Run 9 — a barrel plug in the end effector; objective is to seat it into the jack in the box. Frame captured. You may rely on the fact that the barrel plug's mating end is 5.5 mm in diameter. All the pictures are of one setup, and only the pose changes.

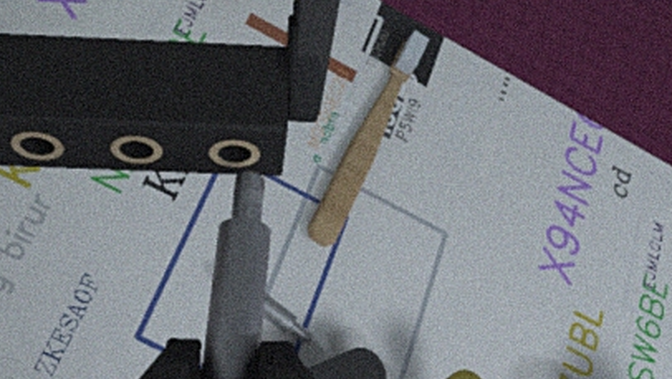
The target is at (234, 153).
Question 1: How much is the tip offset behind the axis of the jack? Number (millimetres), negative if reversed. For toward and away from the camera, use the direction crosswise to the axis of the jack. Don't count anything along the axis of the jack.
0.0
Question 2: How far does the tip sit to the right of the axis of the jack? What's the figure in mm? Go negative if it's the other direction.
3.0

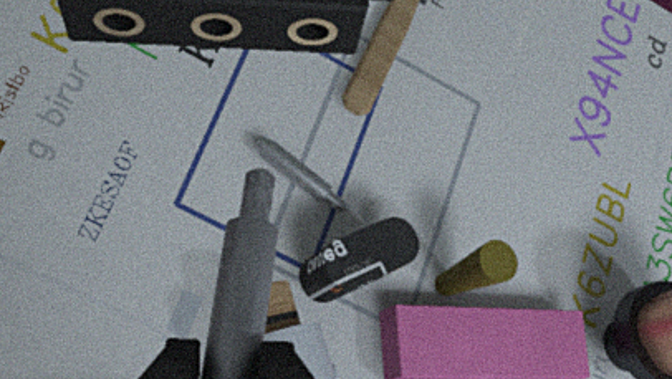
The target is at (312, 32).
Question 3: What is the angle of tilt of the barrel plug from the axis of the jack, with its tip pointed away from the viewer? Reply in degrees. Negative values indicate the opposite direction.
6
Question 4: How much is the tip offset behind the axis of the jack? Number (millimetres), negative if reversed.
2.2
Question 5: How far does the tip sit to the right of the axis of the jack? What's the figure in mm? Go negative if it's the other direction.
-8.9

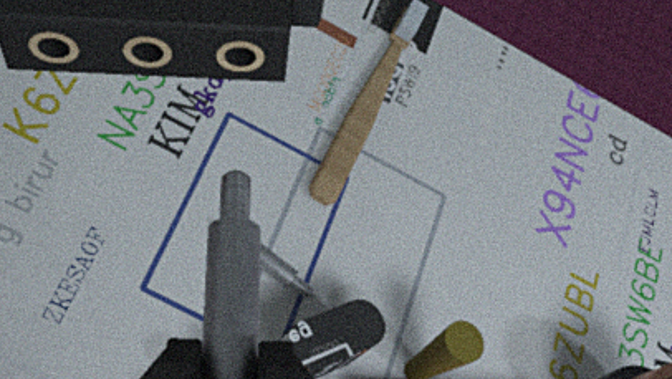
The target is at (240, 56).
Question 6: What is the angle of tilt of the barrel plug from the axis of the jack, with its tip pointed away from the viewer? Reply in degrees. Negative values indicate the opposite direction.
0
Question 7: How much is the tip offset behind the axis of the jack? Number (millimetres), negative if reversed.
0.0
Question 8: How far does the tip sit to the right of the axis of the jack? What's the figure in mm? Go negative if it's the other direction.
0.0

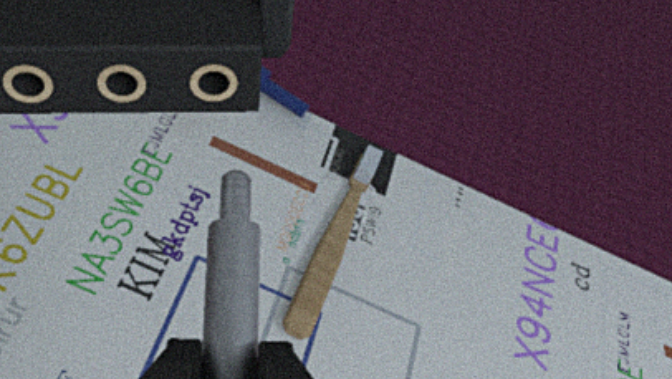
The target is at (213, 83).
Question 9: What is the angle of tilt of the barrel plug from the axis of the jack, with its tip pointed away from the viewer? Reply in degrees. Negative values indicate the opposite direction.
-13
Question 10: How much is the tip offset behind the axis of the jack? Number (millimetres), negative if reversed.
1.3
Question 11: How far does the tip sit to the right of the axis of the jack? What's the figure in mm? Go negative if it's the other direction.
3.3

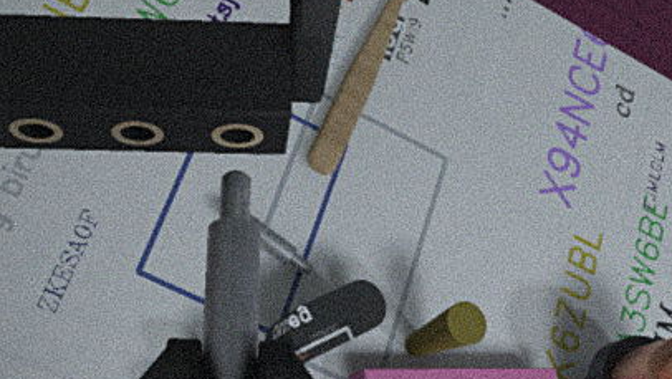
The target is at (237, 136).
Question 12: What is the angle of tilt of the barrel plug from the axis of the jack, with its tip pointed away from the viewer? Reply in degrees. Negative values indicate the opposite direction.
6
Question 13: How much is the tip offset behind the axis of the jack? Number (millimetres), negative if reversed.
3.6
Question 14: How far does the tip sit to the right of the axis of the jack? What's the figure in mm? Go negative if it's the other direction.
-0.2

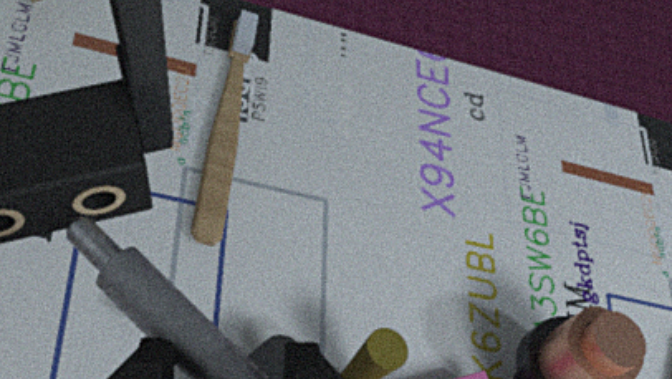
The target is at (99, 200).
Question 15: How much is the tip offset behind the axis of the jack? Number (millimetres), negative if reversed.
0.5
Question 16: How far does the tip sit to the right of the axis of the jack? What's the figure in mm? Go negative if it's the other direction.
-5.0

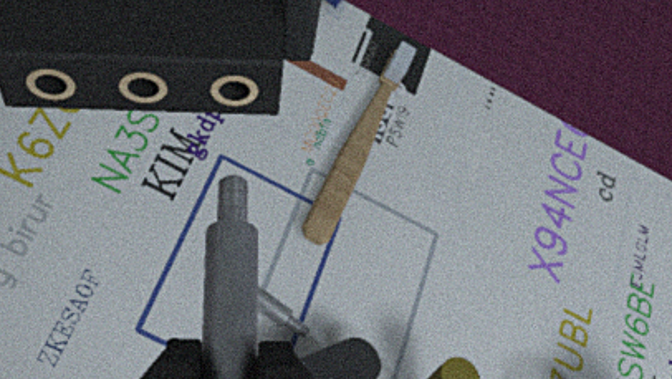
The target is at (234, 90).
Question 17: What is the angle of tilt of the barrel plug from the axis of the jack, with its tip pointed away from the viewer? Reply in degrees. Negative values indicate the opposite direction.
0
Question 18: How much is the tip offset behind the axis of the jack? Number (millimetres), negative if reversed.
-2.4
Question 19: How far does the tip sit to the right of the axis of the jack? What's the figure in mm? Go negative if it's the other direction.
0.0
